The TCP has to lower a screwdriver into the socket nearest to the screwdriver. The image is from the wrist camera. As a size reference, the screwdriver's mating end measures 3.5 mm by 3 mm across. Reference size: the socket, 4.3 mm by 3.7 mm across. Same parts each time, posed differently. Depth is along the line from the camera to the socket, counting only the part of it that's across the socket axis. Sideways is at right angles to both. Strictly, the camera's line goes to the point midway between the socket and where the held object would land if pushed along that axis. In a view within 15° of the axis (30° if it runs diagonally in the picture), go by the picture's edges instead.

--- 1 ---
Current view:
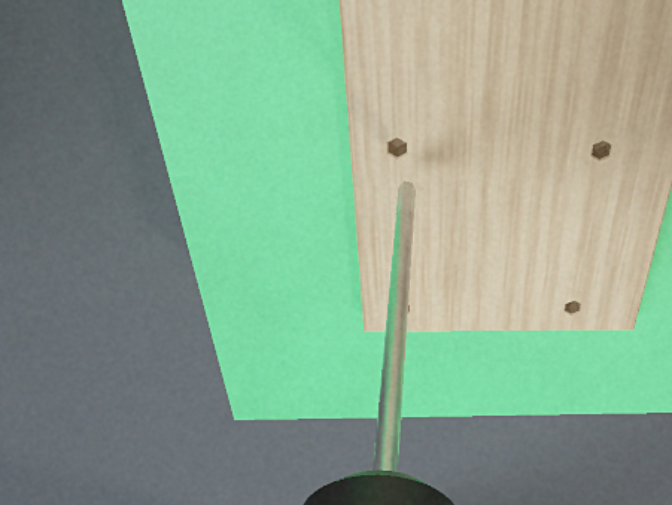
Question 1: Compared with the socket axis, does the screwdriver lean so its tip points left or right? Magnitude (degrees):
Right, 3 deg
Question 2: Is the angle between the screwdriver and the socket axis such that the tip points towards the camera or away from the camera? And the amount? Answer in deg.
0 deg
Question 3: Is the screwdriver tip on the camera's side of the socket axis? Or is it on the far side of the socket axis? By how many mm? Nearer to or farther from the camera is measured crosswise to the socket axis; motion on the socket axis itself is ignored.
Far side, 3 mm
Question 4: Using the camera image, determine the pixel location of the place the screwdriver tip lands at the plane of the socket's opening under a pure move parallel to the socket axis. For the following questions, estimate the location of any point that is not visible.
[406, 163]
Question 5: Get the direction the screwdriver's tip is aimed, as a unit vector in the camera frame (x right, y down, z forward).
[-0.02, -0.74, 0.68]

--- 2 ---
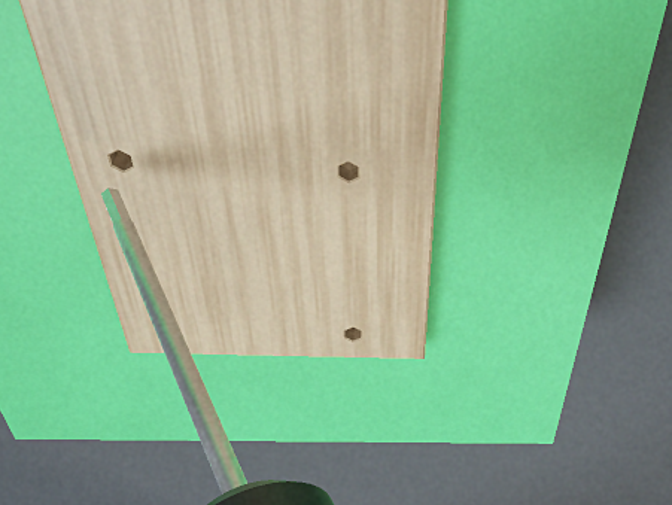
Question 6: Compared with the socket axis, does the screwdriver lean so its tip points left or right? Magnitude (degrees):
Left, 22 deg
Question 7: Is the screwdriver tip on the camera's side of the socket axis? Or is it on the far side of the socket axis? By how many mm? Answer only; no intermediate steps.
Far side, 1 mm
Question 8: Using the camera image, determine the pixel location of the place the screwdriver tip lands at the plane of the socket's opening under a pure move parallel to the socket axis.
[122, 166]
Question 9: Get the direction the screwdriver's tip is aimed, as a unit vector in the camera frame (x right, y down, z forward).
[-0.48, -0.69, 0.54]

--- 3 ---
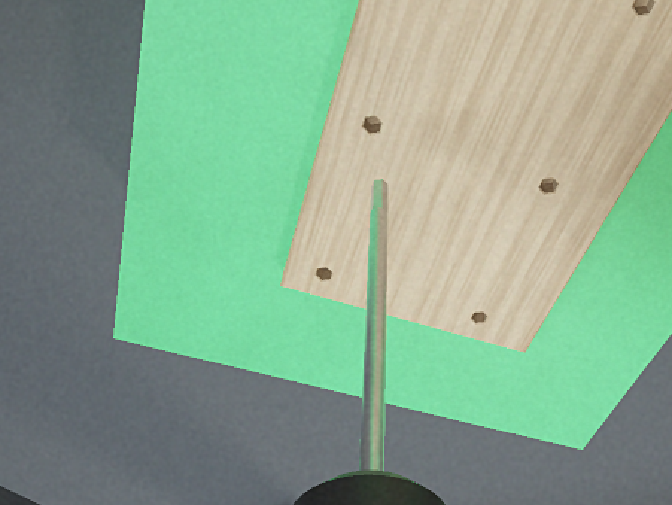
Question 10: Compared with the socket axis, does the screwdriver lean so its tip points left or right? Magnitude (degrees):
Left, 2 deg
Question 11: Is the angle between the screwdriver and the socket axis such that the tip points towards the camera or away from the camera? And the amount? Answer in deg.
0 deg
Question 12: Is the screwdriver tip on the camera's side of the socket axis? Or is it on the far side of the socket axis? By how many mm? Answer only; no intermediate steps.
Far side, 1 mm
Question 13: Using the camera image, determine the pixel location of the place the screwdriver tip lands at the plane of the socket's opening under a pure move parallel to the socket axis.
[384, 129]
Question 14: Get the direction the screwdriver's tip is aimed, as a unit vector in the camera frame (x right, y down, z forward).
[-0.07, -0.74, 0.67]

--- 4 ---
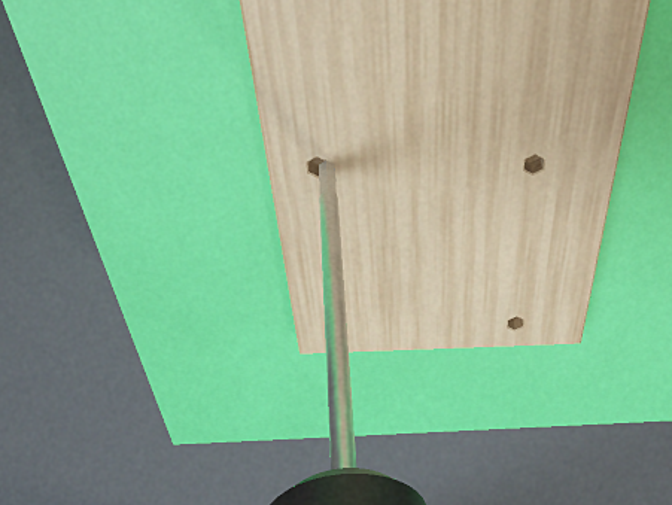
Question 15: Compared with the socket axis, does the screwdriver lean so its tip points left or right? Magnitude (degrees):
Left, 3 deg
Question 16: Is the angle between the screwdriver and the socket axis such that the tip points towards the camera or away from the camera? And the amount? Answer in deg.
Towards, 1 deg
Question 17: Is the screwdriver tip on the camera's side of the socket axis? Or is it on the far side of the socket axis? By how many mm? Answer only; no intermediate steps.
0 mm
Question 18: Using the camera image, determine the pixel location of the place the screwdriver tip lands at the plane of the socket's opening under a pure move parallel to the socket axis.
[326, 167]
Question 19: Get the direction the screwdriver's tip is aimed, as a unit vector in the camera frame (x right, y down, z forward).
[-0.16, -0.76, 0.63]
